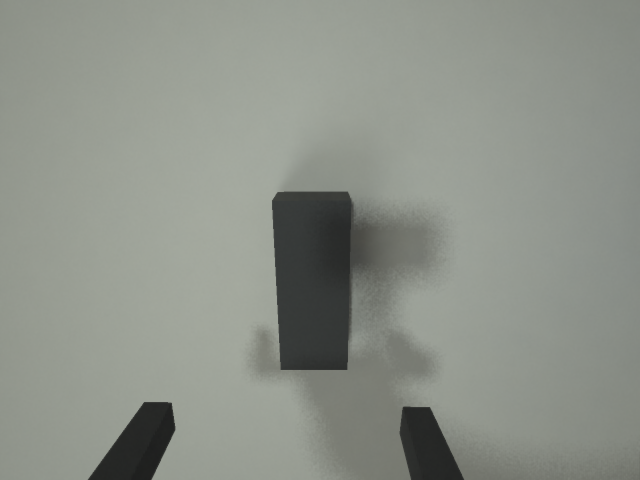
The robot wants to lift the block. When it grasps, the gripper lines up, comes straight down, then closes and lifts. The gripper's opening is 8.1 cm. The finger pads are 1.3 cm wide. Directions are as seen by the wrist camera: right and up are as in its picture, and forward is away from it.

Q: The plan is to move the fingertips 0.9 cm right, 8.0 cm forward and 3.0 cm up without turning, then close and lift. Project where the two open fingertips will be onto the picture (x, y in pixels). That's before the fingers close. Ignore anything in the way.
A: (247, 295) and (385, 297)

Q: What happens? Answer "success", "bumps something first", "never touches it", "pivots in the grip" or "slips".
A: never touches it

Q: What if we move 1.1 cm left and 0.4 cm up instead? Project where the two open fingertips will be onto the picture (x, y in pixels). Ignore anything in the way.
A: (141, 404) and (369, 409)

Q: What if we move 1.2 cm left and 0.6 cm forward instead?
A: (147, 408) and (364, 412)

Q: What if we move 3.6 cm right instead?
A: (275, 416) and (502, 420)
